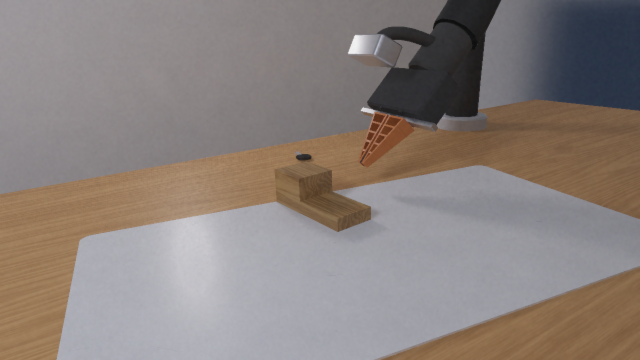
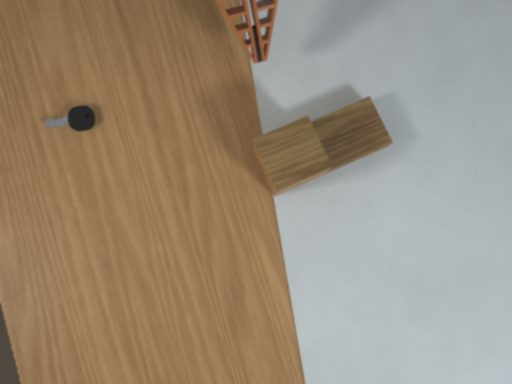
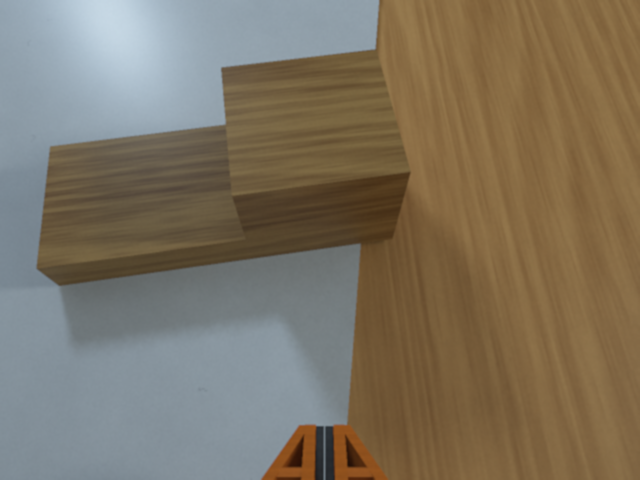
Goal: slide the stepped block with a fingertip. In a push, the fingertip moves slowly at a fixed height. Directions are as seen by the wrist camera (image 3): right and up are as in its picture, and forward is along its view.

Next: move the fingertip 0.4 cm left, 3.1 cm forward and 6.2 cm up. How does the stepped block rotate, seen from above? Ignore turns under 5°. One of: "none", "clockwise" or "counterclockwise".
counterclockwise

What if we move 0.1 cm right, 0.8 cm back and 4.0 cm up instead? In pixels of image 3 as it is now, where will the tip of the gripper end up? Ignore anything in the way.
(330, 245)

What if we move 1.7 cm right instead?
(411, 443)

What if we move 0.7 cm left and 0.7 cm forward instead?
(289, 428)

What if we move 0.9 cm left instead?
(281, 442)

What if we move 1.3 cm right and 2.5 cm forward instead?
(374, 401)
